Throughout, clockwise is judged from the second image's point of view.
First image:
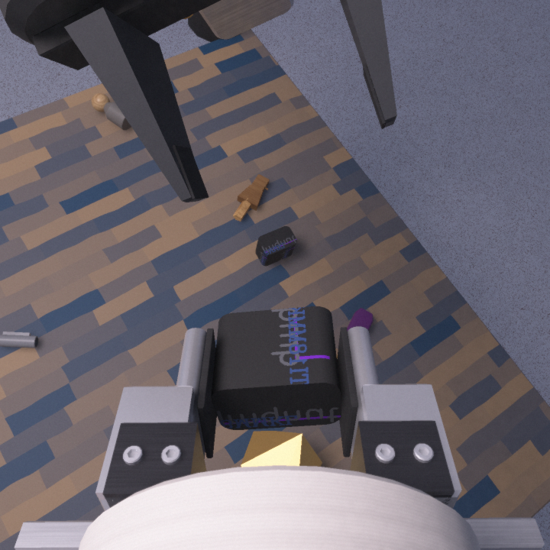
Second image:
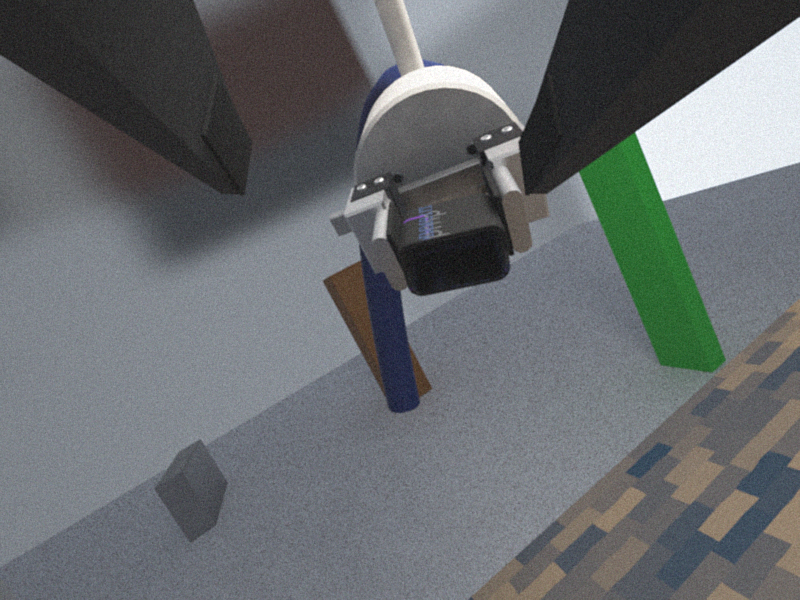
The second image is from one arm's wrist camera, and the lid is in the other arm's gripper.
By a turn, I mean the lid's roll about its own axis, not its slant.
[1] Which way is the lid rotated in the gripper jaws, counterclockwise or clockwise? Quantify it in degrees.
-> 6° clockwise
